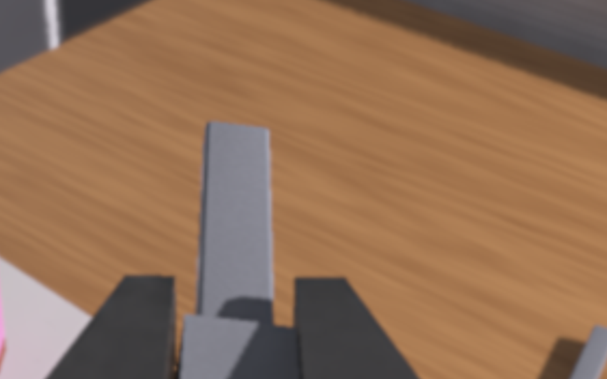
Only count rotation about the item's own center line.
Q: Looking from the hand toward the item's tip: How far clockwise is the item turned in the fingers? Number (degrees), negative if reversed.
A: 8

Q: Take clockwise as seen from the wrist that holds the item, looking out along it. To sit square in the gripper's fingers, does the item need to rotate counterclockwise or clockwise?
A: counterclockwise

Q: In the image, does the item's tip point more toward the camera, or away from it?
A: away

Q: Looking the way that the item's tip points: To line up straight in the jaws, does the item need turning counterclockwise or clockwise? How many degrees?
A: counterclockwise, 8°
